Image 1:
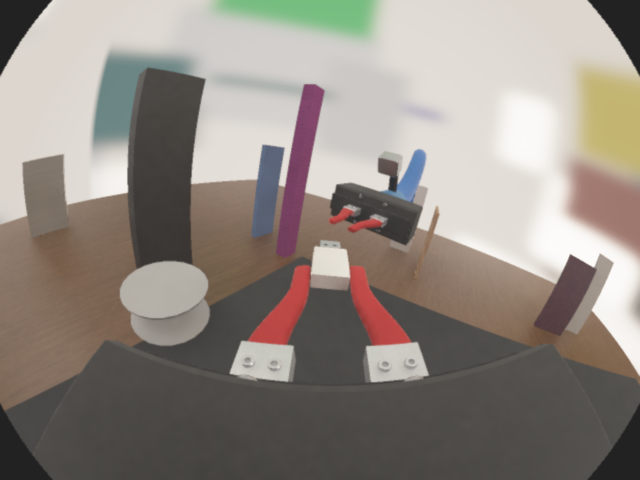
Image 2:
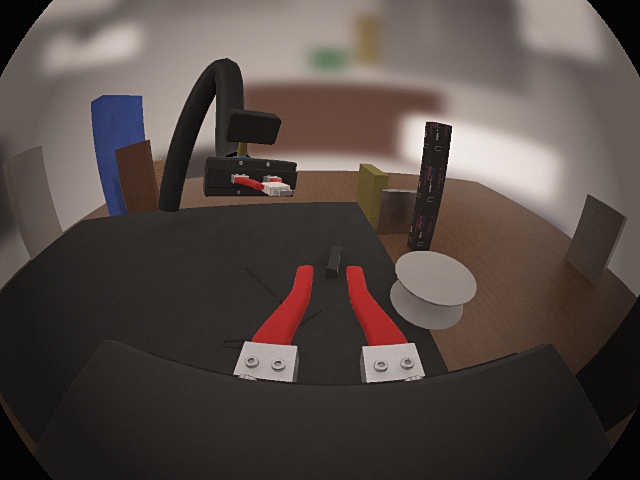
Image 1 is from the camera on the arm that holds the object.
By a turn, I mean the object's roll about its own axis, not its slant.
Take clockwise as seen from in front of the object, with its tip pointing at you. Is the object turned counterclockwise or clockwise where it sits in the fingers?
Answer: Counterclockwise
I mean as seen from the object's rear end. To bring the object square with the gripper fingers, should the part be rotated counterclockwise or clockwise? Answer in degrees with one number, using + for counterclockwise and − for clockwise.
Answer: 6
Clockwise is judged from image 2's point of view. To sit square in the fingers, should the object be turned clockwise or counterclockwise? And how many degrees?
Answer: 6 deg clockwise
